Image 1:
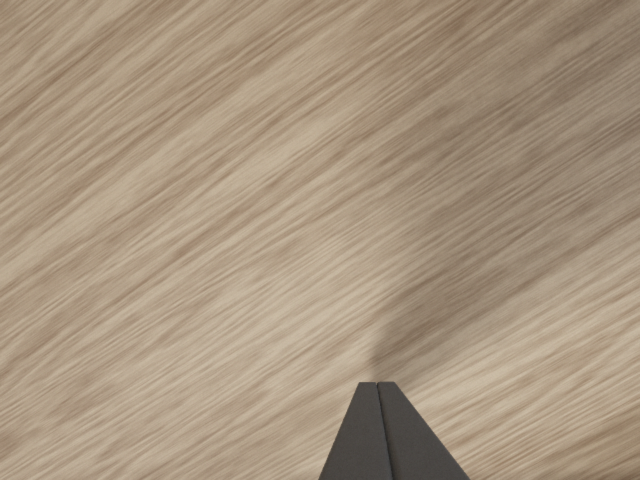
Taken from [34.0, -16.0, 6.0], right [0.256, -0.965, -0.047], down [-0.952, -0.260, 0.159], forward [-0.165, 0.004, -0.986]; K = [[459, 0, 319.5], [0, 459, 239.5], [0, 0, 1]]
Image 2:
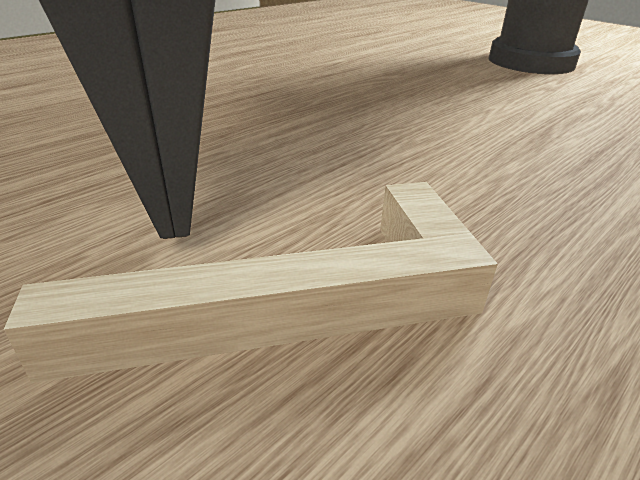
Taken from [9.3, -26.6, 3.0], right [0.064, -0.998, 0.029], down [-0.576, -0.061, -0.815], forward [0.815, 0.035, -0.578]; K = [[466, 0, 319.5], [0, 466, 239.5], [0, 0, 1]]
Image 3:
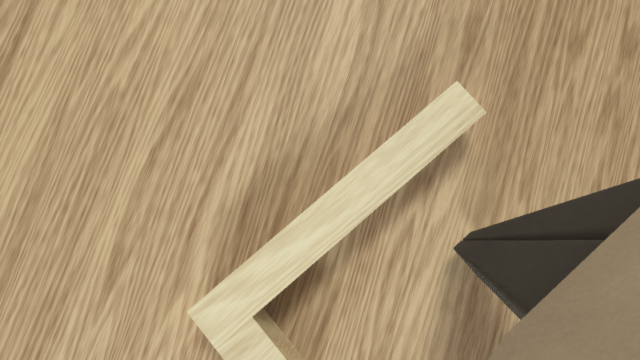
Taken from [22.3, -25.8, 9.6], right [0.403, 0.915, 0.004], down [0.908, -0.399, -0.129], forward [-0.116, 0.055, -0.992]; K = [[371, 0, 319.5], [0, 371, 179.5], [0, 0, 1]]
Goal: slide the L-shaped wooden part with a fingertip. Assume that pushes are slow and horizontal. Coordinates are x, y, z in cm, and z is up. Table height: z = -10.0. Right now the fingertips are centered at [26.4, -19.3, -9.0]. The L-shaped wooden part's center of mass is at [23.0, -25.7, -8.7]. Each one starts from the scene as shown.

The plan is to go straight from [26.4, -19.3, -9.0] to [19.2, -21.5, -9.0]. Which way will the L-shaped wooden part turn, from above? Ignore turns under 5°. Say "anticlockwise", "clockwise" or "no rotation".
anticlockwise

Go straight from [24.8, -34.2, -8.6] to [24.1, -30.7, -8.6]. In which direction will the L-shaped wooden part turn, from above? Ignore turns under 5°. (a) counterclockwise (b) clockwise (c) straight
c

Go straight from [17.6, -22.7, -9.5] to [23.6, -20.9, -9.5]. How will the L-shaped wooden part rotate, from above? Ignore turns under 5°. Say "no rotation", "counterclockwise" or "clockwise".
clockwise

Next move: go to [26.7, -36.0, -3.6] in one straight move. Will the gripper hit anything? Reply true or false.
false

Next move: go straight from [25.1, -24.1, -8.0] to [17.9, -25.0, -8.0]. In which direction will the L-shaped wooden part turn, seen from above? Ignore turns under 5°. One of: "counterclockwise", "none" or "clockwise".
counterclockwise

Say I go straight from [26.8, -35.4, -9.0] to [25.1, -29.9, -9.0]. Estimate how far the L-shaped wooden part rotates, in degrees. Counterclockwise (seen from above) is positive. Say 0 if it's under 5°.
0
